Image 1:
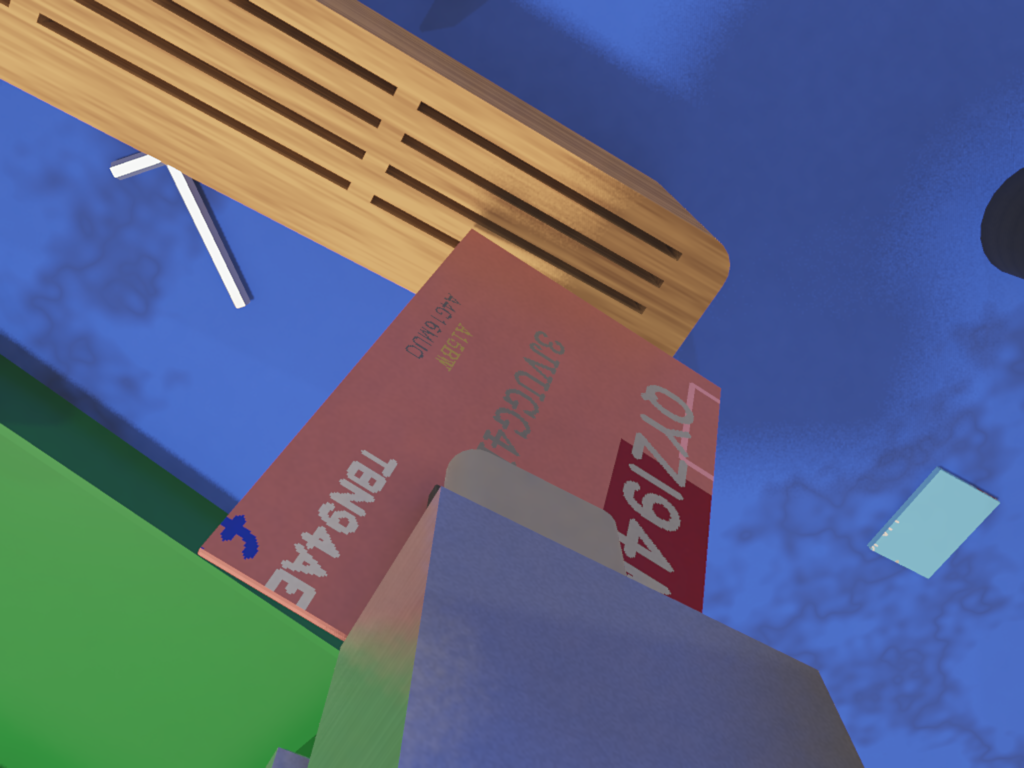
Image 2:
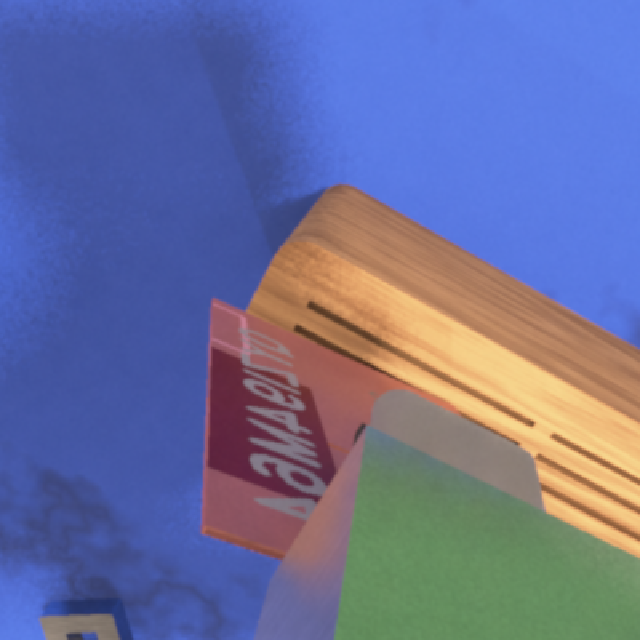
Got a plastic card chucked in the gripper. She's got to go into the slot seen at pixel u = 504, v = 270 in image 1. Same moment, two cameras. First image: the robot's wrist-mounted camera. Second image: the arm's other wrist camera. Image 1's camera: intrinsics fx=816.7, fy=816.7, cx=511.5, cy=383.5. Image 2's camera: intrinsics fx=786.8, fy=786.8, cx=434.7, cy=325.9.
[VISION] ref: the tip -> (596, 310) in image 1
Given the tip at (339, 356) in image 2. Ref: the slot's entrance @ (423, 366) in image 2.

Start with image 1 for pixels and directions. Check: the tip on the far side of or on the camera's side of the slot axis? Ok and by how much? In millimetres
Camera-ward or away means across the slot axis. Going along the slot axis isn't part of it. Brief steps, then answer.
Image 1: tip at (596, 310), slot at (504, 270)
Image 2: tip at (339, 356), slot at (423, 366)
Let g be the gap along the axis, d the offset away from image 1's camera, and s the offset to the right in image 1
s ≈ 14.4 mm
In image 1 it looks 9.1 mm out along the axis: 0.3 g + 0.94 d - 0.15 s = 9.1
In image 2 it looks 0.2 mm out along the axis: 0.43 g - 0.84 d + 0.35 s = 0.2
Solving: g = 7.5 mm, d = 9.6 mm
=> Far side, 9.6 mm
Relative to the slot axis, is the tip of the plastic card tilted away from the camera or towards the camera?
Towards
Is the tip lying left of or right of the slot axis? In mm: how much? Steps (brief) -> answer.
Tip at (596, 310), slot at (504, 270)
Gap along the axis ≈ 7.6 mm
Pushed straight in, it lands at (591, 296)
Its miss has a component of 76.5 px right
Scale that way ≈ 5.32 px/mm
Offset = 76.5 / 5.32 = 14.4 mm
=> Right, 14.4 mm
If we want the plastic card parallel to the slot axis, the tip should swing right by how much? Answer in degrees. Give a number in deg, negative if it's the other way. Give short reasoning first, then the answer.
Tip at (596, 310)
30 mm back along its center line: (563, 395)
If it were straight, that would be at (624, 379)
The difference has a component of 62.7 px left
At about 6.69 px/mm, that's 62.7 / 6.69 = 9.4 mm
Its tail end leans asin(9.4 / 30) = 18° that way, so its tip points right
=> -18
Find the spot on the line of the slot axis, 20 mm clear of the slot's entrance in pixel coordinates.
(509, 306)
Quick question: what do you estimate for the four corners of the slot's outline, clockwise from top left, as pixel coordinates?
(377, 196), (626, 331), (621, 338), (373, 204)
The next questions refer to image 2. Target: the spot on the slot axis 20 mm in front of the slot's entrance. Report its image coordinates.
(418, 411)
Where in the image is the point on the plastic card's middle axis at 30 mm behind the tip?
(365, 410)
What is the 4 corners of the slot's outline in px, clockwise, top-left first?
(312, 301), (533, 421), (529, 427), (308, 308)
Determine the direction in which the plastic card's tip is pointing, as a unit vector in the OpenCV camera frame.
[-0.25, -0.26, 0.93]
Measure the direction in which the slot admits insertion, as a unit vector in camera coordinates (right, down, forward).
[0.04, -0.38, 0.93]
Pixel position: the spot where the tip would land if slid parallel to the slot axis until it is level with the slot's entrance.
(345, 341)
